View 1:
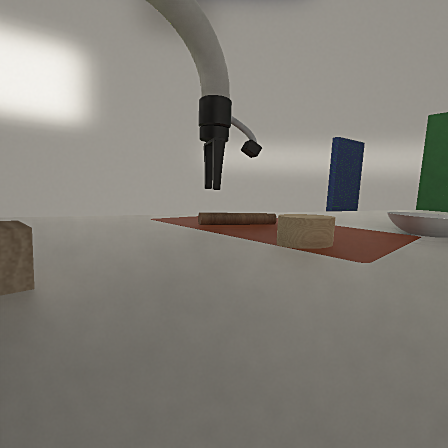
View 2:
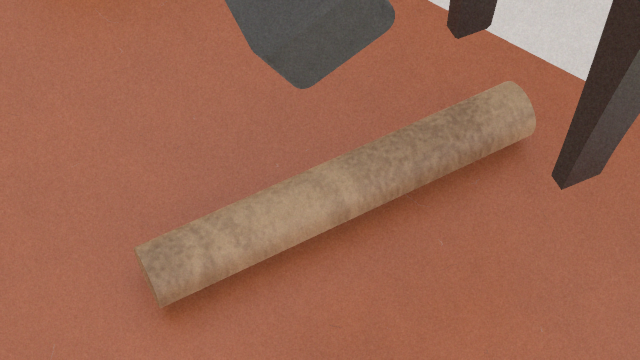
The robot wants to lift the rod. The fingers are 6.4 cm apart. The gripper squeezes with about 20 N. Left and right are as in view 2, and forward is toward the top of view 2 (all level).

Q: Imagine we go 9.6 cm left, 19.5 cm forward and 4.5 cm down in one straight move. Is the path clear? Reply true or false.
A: true
